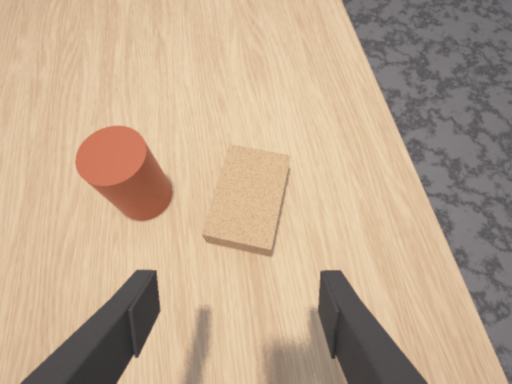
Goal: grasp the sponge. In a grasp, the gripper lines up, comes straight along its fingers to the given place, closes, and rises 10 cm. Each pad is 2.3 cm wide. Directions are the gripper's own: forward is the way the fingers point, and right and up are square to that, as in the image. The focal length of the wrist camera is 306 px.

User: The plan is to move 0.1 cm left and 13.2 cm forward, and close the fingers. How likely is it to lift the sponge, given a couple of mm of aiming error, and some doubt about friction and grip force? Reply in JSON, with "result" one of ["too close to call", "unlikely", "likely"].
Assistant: {"result": "too close to call"}
